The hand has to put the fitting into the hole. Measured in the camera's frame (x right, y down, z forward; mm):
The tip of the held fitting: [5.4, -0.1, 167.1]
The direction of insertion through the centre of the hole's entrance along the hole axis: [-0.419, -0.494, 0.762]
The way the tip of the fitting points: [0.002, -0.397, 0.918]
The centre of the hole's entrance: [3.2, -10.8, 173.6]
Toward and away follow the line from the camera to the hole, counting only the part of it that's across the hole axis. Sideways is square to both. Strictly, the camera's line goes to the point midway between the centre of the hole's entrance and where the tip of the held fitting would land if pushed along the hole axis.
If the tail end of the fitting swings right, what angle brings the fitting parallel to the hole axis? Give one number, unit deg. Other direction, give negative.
+14
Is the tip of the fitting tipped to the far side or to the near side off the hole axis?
Far side
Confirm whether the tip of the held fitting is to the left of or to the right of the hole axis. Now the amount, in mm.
Left, 5.4 mm
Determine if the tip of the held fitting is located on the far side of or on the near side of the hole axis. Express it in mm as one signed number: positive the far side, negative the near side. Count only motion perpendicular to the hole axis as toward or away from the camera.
+2.8
